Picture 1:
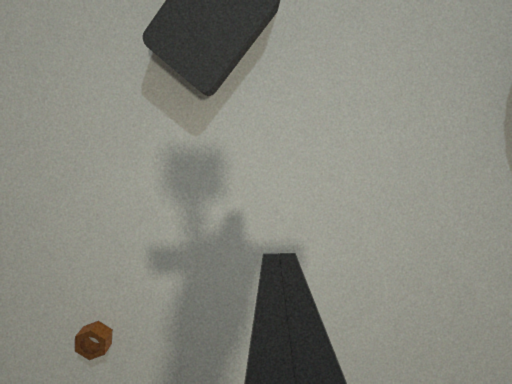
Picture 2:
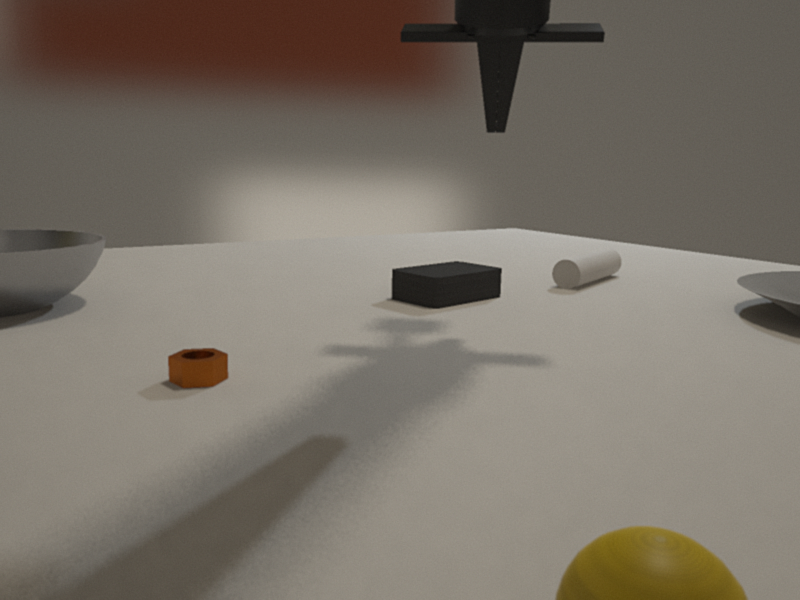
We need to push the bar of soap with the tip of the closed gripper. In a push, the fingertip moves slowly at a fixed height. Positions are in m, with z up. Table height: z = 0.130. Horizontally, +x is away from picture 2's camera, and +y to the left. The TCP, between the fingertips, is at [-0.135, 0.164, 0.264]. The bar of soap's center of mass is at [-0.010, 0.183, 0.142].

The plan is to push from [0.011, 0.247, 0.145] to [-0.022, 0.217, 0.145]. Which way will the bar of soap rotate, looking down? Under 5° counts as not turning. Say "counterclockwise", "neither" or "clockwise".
counterclockwise
